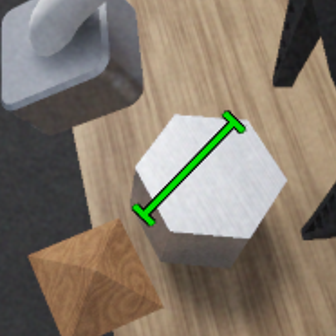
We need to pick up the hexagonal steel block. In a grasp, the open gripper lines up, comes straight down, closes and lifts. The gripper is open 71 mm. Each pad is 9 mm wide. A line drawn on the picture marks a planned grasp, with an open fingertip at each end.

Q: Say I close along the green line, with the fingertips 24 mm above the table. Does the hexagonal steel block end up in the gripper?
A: No
